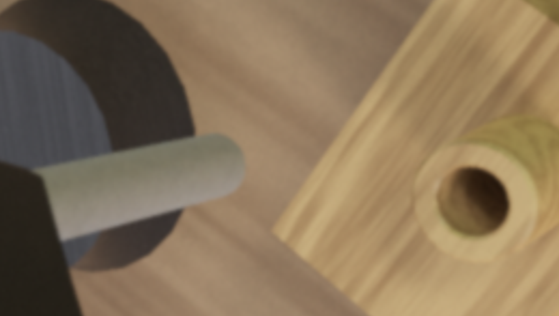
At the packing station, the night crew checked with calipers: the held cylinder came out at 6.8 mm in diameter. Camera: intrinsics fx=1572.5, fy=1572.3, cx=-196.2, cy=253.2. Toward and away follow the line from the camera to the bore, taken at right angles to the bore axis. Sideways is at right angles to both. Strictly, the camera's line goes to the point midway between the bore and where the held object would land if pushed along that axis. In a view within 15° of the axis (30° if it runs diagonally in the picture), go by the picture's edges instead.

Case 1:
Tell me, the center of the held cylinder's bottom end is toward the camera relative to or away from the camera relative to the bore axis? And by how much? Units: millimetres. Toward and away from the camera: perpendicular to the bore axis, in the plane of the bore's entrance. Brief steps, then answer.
Tip at [217, 164], bore at [471, 202]
Gap along the axis ≈ 12.1 mm
Pushed straight in, it lands at [275, 140]
Its miss has a component of 143.0 px away from the camera
Scale that way ≈ 8.56 px/mm
Offset = 143.0 / 8.56 = 16.7 mm
Final answer: 16.7 mm away
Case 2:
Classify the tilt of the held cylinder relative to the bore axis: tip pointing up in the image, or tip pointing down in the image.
down
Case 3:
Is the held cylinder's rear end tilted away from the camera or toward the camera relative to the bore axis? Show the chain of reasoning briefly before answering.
Tip at [217, 164]
30 mm back along its center line: [71, 199]
If it were straight, that would be at [47, 236]
The difference has a component of 35.8 px toward the camera
At about 8.32 px/mm, that's 35.8 / 8.32 = 4.3 mm
Its rear end leans asin(4.3 / 30) = 8° that way, so its tip points away from the camera
Final answer: toward
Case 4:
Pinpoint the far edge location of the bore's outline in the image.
[439, 216]
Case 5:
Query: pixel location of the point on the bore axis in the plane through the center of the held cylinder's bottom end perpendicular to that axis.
[417, 232]
